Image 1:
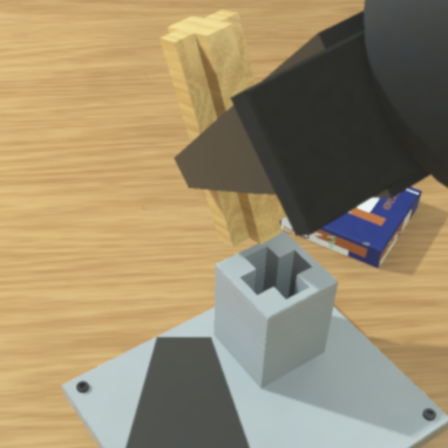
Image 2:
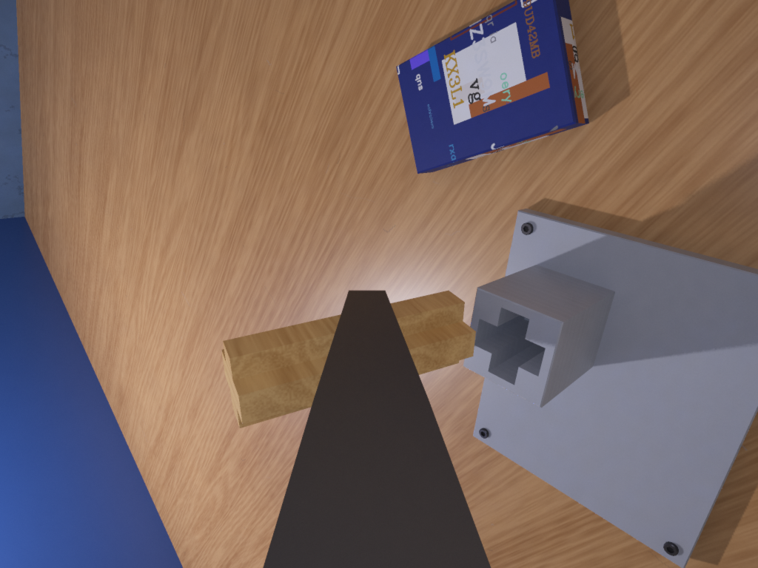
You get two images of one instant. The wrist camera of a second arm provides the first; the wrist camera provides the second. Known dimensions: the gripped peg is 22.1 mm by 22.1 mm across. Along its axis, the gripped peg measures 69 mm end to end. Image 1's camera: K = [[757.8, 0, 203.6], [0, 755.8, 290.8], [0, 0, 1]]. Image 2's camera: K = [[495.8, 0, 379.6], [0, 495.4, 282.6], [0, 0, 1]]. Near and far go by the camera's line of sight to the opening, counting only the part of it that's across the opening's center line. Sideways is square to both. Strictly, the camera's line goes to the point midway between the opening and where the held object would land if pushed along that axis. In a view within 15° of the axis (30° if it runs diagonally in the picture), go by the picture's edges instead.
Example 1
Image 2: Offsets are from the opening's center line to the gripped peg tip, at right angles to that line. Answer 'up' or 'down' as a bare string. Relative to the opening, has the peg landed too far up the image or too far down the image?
up

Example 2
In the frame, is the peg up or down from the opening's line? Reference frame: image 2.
It's up from the line in the frame.

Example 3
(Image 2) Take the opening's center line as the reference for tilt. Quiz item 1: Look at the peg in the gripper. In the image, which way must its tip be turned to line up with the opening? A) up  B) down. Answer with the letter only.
A

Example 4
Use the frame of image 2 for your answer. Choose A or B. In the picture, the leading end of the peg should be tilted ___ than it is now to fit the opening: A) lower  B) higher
B

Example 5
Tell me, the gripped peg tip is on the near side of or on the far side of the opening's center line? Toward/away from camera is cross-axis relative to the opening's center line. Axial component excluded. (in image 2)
far side

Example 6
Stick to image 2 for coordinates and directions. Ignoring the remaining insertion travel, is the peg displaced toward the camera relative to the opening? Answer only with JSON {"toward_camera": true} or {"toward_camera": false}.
{"toward_camera": false}

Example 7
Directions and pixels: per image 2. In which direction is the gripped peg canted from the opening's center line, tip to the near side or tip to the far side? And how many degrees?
17.2° to the near side

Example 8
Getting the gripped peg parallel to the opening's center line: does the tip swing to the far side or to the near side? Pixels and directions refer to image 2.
far side
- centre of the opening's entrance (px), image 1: x=276, y=271
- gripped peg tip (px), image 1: x=252, y=227
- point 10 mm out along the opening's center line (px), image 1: x=278, y=250
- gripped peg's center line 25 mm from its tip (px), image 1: x=235, y=162
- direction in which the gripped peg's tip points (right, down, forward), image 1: [0.26, 0.79, 0.56]
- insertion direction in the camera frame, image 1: [0.00, 0.67, 0.74]
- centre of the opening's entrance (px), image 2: x=507, y=346
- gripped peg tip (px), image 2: x=453, y=326
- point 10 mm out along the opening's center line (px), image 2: x=489, y=356
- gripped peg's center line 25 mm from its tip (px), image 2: x=383, y=345
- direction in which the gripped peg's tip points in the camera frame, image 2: [0.90, -0.18, 0.40]
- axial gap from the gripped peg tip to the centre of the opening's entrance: 6.4 mm
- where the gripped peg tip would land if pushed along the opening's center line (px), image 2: x=465, y=321
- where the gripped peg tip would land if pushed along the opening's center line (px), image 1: x=251, y=241

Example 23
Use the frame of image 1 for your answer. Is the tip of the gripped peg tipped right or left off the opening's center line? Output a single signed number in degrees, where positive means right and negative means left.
+16.3

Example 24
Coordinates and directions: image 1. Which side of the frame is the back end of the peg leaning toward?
Left

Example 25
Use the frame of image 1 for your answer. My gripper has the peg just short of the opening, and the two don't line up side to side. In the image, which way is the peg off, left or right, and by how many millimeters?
Left, 9.2 mm

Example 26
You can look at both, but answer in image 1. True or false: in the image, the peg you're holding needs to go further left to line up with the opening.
False
